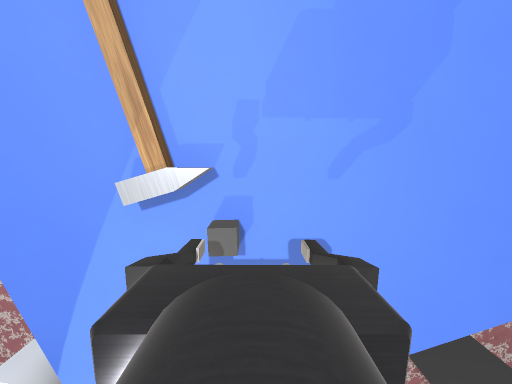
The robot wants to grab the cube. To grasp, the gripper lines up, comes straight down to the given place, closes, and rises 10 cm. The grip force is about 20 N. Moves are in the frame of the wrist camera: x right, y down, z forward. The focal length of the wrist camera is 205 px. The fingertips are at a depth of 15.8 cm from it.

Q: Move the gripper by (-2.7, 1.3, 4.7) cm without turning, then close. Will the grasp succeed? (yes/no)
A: yes

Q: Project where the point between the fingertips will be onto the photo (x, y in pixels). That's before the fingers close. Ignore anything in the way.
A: (226, 246)
